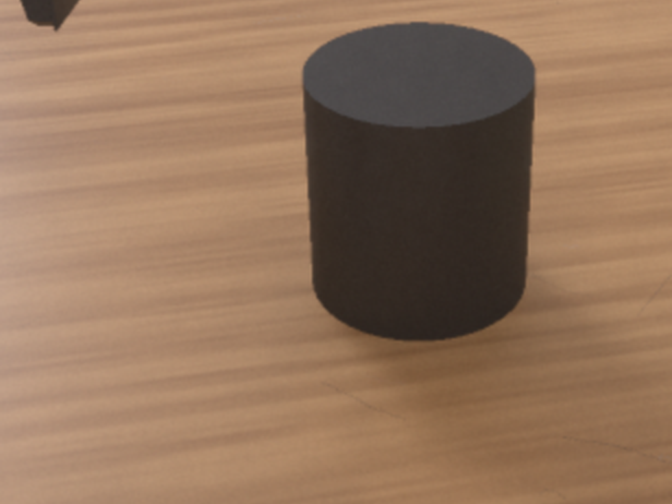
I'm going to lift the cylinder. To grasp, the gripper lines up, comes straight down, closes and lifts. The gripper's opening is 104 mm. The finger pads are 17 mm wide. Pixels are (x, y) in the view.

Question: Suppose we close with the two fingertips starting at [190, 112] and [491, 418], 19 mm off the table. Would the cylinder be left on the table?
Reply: Yes
